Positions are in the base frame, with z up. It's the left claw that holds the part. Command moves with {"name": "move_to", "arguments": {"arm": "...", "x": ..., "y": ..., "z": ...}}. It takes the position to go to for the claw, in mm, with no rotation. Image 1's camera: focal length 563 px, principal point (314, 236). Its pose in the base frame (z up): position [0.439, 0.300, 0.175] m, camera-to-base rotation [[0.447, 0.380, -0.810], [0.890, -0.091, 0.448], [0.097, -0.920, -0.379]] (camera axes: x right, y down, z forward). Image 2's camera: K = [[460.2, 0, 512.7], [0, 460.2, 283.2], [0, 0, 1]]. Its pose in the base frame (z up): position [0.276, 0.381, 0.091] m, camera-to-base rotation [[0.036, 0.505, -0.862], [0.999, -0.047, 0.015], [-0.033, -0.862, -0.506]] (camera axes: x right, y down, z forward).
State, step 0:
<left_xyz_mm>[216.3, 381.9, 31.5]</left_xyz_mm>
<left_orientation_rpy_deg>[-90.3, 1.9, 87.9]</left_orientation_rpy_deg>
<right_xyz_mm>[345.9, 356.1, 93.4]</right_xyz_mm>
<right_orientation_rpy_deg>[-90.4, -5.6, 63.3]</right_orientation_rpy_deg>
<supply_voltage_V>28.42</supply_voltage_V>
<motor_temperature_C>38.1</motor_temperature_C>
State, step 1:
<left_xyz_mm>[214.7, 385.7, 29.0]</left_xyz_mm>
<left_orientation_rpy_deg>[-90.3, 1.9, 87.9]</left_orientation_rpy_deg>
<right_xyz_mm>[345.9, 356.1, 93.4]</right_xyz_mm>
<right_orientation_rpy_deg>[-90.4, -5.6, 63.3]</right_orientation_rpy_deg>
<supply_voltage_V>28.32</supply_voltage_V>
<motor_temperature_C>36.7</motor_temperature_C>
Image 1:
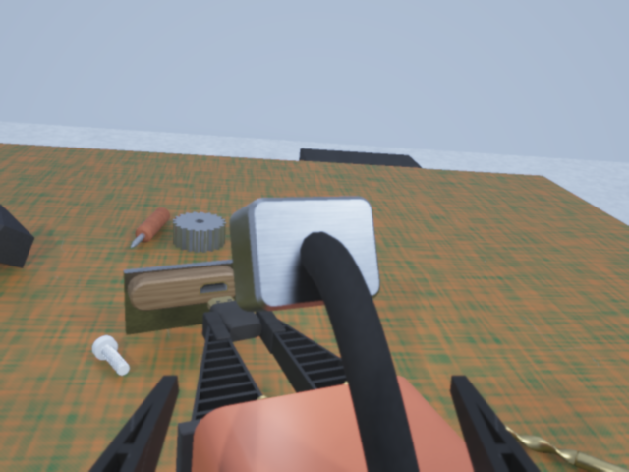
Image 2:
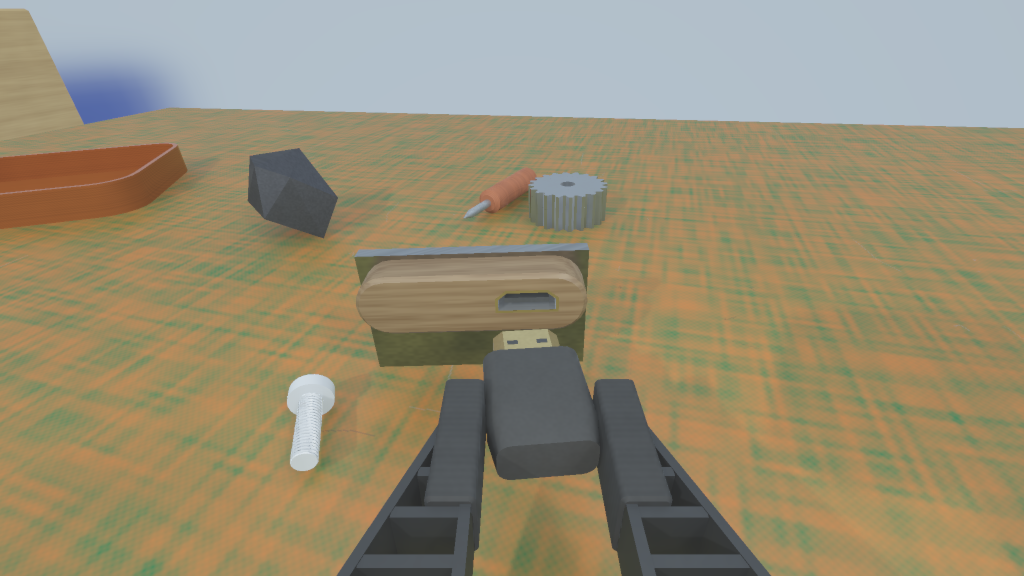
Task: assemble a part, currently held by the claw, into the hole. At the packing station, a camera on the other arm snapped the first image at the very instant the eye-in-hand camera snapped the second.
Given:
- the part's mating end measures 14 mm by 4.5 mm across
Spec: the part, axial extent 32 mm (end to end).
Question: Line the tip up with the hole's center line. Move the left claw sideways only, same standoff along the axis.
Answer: {"name": "move_to", "arguments": {"arm": "left", "x": 214.7, "y": 386.6, "z": 28.1}}
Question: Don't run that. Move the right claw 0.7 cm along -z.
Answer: {"name": "move_to", "arguments": {"arm": "right", "x": 345.9, "y": 356.1, "z": 86.4}}
